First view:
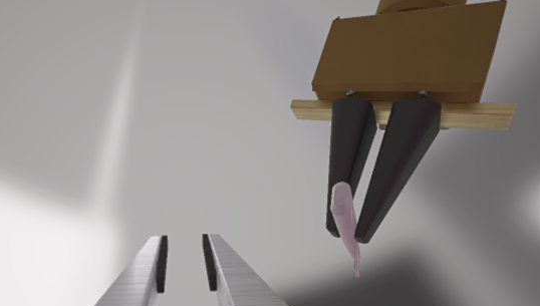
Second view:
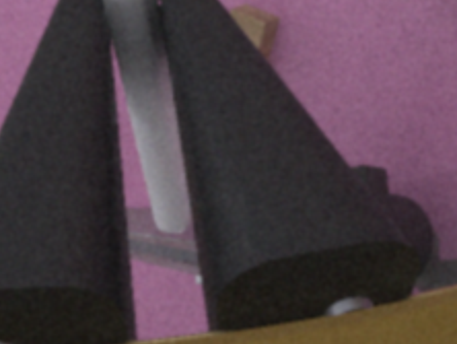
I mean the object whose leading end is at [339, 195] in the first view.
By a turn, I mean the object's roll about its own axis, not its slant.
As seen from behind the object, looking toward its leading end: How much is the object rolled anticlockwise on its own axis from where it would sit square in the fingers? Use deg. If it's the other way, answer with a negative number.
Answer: -12

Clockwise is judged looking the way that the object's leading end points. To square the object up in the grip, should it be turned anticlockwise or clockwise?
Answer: anticlockwise

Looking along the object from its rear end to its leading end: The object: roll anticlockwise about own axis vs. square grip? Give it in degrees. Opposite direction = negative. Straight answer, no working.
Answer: -12

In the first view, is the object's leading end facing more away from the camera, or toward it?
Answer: toward

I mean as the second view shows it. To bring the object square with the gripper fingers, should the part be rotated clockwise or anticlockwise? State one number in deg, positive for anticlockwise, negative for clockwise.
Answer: +12
